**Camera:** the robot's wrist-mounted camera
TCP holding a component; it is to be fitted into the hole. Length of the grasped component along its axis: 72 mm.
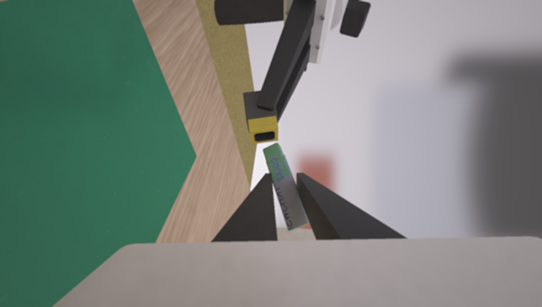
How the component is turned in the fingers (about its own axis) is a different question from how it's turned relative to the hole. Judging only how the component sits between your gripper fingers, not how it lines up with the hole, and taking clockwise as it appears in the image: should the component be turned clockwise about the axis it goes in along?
Yes

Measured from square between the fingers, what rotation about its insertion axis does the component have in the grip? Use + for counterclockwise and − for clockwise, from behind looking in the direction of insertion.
21°

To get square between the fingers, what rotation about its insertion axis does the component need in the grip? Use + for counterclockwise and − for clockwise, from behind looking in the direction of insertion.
-21°

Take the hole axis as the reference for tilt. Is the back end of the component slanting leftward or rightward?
It slants rightward.

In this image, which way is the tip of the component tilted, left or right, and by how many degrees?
Left, 8 degrees

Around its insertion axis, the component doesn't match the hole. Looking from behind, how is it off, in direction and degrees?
Counter-clockwise by 20°

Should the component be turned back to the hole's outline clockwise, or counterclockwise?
clockwise

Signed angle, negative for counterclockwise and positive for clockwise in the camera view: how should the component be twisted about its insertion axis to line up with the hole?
20°

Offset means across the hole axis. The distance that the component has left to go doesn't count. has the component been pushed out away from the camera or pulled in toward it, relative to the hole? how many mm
pushed out away from the camera, 16.3 mm

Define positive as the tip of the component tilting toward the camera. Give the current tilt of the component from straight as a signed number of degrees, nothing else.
2

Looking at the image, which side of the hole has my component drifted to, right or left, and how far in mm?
Right, 4.1 mm
